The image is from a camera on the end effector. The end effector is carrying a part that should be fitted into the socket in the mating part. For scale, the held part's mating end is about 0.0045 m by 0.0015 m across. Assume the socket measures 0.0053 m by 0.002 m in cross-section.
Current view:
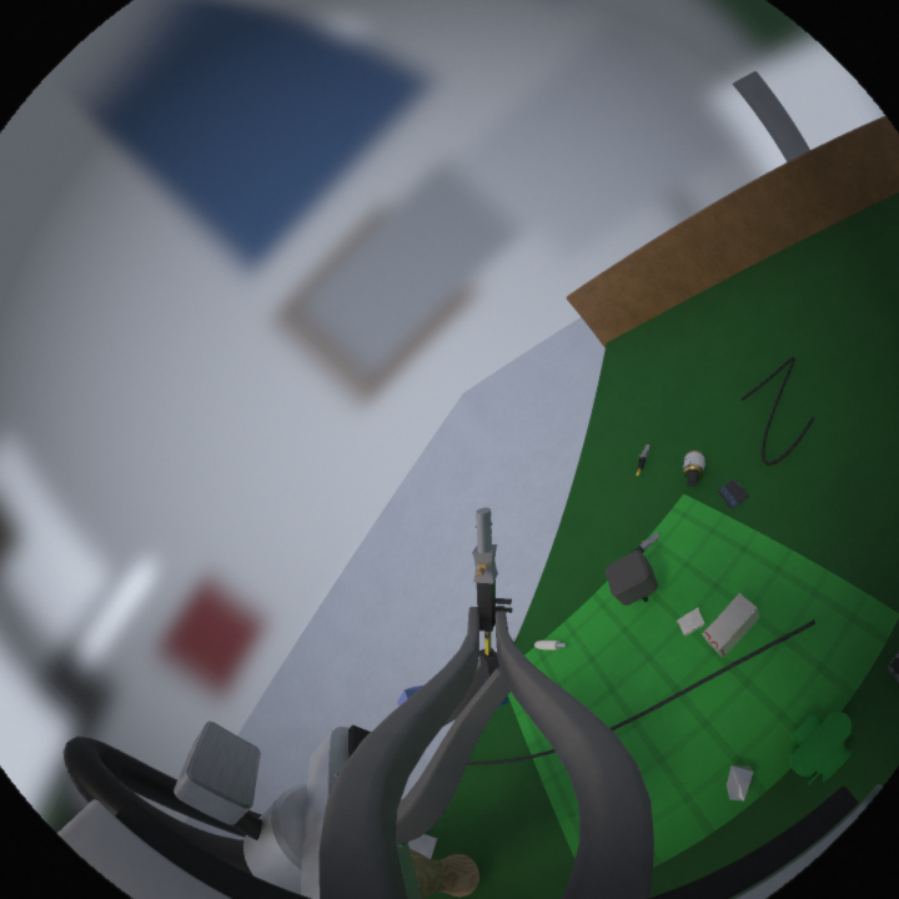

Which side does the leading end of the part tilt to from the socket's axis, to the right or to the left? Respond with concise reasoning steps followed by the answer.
Leading end at (487, 652)
50 mm back along its center line: (483, 521)
If it were straight, that would be at (460, 521)
The difference has a component of 22.3 px to the right
At about 3.17 px/mm, that's 22.3 / 3.17 = 7.0 mm
Its tail end leans asin(7.0 / 50) = 8° that way, so its leading end points to the left
=> left
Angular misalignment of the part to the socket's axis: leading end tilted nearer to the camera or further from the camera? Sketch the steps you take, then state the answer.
If it were straight, the part would be seen about 57° from end-on
It's seen about 52° from end-on
Its tail end leans 57 - 52 = 5° nearer to the camera, so its leading end points further from the camera
=> further
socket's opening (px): (488, 653)
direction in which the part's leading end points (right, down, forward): [0.06, 1.00, 0.06]
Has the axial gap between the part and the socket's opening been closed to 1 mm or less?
yes
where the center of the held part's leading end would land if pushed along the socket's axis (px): (488, 654)
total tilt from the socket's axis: 10 deg
